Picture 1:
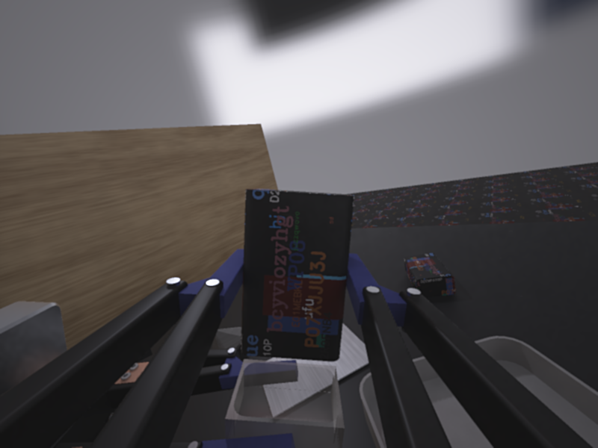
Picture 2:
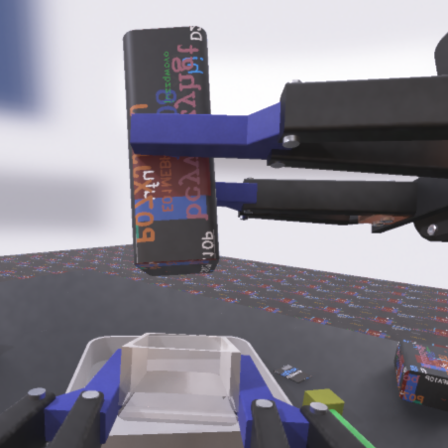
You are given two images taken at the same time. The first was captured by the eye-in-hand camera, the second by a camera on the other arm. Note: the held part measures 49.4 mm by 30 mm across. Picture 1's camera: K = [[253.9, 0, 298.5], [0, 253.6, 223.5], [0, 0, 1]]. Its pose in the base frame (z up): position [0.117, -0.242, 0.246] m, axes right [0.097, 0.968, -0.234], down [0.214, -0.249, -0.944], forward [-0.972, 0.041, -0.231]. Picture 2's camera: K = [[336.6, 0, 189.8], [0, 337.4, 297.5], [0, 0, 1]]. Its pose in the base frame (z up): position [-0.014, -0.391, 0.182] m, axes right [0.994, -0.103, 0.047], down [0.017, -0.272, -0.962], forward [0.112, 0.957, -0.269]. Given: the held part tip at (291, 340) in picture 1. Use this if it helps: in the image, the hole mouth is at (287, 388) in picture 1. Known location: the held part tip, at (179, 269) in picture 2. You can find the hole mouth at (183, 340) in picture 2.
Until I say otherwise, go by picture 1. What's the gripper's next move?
Swing the held part's tail end 6° closer to the camera, pivoting on its tip. Move the held part 3.2 mm closer to the camera. Then slide it straight in.
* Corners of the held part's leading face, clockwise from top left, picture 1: (251, 322), (334, 328), (341, 362), (238, 355)
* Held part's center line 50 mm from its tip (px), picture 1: (296, 250)
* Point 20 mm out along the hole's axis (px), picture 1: (289, 358)
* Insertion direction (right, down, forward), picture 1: [-0.06, 0.97, 0.24]
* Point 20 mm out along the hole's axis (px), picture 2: (186, 290)
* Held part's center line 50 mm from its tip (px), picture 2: (172, 147)
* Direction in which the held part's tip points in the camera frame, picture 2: [0.05, 1.00, -0.02]
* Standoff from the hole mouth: 28.7 mm
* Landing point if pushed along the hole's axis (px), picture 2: (176, 339)
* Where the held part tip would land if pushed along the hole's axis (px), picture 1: (288, 384)
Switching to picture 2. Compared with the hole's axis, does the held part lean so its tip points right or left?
Right
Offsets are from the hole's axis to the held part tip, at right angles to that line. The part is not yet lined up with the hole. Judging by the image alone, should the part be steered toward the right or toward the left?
Toward the right
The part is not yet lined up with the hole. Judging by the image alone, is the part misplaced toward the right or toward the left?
Toward the left
